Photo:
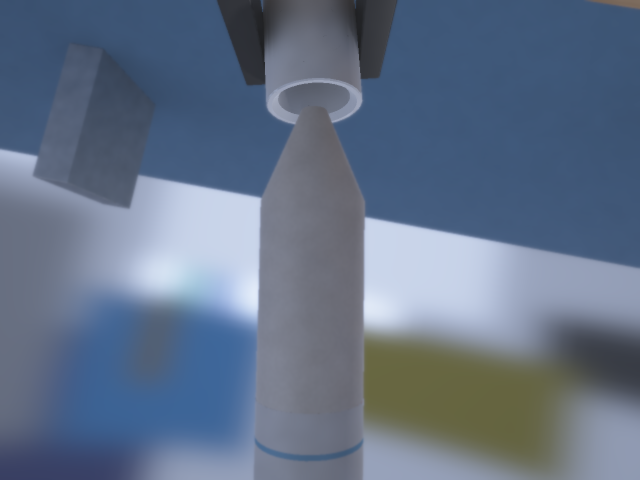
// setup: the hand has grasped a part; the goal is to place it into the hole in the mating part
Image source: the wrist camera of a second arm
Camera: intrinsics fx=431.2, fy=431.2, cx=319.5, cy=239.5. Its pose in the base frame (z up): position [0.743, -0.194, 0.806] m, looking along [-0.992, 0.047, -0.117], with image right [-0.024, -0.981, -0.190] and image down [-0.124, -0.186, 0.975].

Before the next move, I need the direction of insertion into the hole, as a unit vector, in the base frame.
[-0.05, 0.25, -0.97]
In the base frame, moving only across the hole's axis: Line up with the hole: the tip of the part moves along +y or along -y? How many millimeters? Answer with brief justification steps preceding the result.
Move right ≈ 0.1 mm, along [-0.01, -0.97, -0.25]
Move farther from the camera ≈ 40.0 mm, along [-1.00, 0.00, 0.05]
y: 0.1 × -0.97 + 40.0 × 0.0 = -0.1 mm
Answer: 0.1 mm -y
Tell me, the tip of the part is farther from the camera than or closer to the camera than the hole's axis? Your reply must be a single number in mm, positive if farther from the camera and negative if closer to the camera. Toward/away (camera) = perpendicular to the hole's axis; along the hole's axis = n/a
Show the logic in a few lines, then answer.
Tip at (314,110), hole at (314,105)
Gap along the axis ≈ 21.9 mm
Pushed straight in, it lands at (309,20)
Its miss has a component of 82.2 px closer to the camera
Scale that way ≈ 2.06 px/mm
Offset = 82.2 / 2.06 = 39.9 mm
Answer: -39.9
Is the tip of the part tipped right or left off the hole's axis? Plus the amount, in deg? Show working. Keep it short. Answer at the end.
Tip at (314,110)
50 mm back along its center line: (310,343)
If it were straight, that would be at (327,345)
The difference has a component of 17.6 px left
At about 4.9 px/mm, that's 17.6 / 4.9 = 3.6 mm
Its rear end leans asin(3.6 / 50) = 4° that way, so its tip points right
Answer: 4° right
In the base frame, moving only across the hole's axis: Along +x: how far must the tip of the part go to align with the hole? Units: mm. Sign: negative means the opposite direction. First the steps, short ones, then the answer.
Move right ≈ 0.1 mm, along [-0.01, -0.97, -0.25]
Move farther from the camera ≈ 40.0 mm, along [-1.00, 0.00, 0.05]
x: 0.1 × -0.01 + 40.0 × -1.0 = -40.0 mm
Answer: -40.0
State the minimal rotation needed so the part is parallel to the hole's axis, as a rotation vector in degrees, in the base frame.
[4, 6, 1]
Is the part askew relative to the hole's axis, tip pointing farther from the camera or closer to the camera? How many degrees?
6° closer
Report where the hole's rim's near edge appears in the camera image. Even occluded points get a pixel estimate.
(313,86)
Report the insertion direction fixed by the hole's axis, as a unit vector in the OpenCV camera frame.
[-0.06, -0.98, 0.17]
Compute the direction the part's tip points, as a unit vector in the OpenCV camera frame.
[0.01, -1.00, 0.07]
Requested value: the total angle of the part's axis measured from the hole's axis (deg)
7
